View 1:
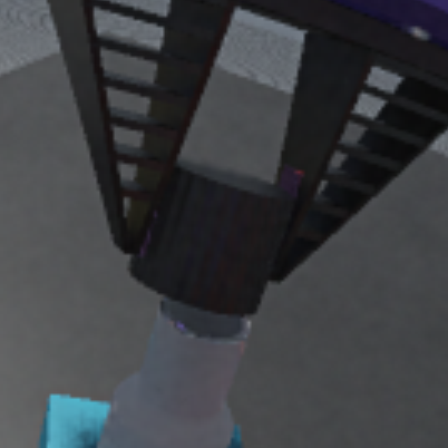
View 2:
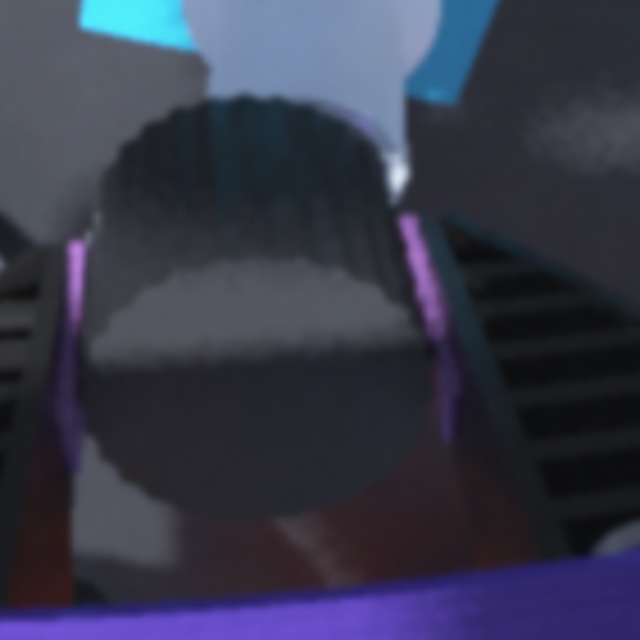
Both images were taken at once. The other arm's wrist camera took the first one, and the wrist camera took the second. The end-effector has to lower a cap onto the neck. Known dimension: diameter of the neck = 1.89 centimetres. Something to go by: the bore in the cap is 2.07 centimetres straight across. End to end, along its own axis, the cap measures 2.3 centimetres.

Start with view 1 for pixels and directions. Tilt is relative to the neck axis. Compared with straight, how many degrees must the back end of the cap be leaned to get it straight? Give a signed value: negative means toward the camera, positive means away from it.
-13.3°
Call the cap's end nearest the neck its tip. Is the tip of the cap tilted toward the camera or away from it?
toward
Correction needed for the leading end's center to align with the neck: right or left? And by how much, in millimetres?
4.1 mm right
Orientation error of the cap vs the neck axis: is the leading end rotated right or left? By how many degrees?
0.8 degrees left
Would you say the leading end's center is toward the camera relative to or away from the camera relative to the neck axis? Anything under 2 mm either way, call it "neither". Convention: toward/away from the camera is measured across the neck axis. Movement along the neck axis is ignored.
Toward
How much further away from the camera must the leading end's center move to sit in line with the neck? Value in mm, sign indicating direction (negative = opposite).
2.7
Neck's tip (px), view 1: [206, 315]
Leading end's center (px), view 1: [193, 287]
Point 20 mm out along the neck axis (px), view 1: [234, 227]
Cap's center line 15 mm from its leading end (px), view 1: [216, 215]
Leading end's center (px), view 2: [242, 225]
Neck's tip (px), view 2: [301, 173]
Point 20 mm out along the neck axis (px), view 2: [291, 345]
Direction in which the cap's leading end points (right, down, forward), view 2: [-0.09, -0.44, 0.90]
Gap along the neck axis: 6.3 mm
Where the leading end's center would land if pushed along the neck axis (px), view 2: [247, 175]
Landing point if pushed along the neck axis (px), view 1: [184, 315]
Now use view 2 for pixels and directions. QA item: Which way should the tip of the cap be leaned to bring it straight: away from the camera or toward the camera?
The tip should be leaned 11.8° toward the camera.
